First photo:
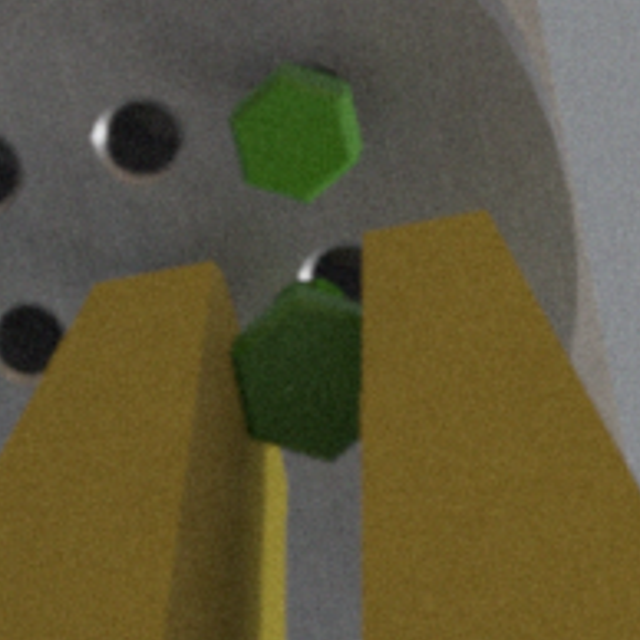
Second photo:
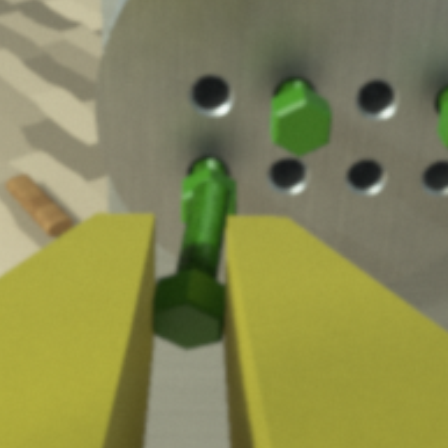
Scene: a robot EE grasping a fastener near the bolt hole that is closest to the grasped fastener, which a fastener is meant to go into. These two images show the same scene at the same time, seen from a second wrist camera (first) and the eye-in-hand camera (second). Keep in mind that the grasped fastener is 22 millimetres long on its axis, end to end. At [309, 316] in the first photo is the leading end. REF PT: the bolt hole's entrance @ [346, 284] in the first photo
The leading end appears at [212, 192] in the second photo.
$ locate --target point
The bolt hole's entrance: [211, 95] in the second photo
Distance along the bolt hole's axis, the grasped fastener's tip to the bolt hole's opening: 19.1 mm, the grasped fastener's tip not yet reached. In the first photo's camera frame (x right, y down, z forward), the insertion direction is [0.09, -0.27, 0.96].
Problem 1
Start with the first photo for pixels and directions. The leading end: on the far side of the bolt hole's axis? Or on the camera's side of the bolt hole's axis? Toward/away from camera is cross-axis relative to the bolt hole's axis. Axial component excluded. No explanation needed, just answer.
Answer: Camera's side
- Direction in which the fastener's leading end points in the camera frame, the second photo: [0.13, -0.61, 0.78]
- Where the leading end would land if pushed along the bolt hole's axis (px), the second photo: [210, 121]
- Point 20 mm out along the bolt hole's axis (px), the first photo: [324, 383]
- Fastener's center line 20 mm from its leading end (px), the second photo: [189, 314]
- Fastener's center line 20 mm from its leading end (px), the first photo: [313, 374]

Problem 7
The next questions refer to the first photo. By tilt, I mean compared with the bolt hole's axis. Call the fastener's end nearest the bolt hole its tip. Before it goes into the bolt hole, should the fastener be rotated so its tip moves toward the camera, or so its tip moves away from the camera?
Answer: It should be rotated so its tip moves toward the camera.

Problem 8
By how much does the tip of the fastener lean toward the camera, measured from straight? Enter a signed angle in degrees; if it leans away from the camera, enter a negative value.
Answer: -11°
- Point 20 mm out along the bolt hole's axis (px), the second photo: [212, 167]
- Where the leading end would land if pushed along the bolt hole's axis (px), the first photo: [332, 230]
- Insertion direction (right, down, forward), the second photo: [-0.01, -0.48, 0.88]

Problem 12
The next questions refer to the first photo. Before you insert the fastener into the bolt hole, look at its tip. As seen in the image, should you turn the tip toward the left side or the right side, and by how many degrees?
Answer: The right side, 3 degrees

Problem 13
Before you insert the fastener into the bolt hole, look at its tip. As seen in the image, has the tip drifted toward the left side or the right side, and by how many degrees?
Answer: The left side, 3 degrees

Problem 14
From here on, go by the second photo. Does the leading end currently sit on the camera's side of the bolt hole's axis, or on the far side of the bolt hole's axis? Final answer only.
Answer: Far side

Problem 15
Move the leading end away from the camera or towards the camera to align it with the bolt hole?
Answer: Towards
